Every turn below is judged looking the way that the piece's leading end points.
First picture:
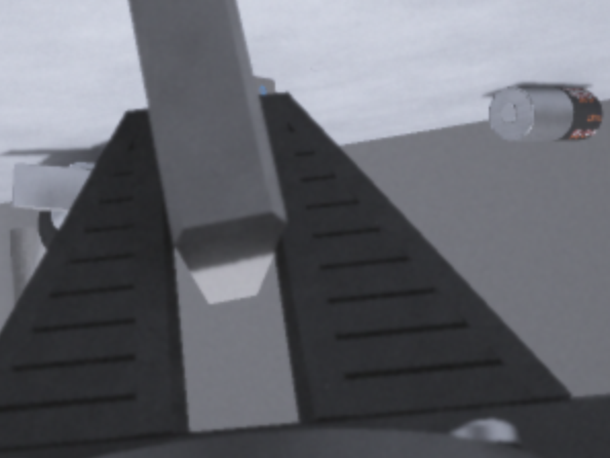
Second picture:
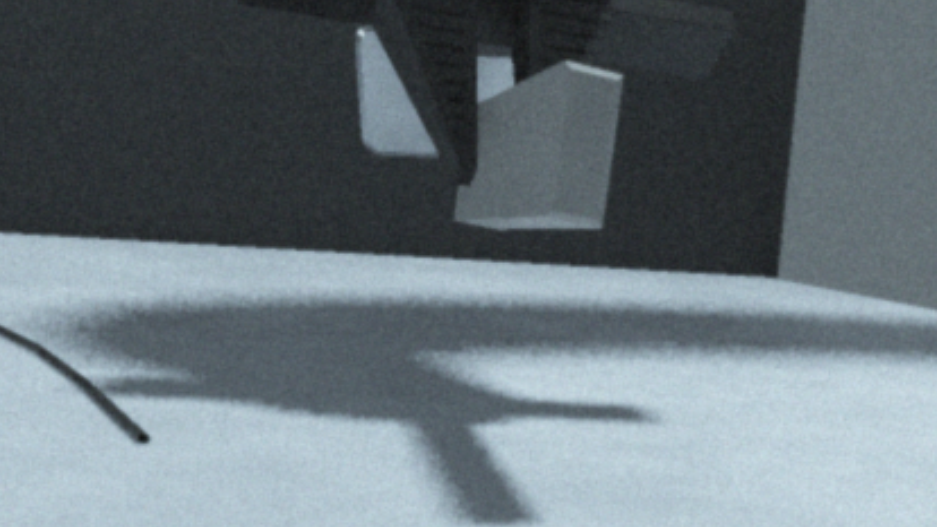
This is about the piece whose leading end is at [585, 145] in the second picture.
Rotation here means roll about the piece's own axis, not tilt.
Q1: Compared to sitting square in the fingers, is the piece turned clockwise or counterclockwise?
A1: Counterclockwise
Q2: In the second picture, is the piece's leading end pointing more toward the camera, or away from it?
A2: Toward
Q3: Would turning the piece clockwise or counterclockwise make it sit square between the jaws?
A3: Clockwise
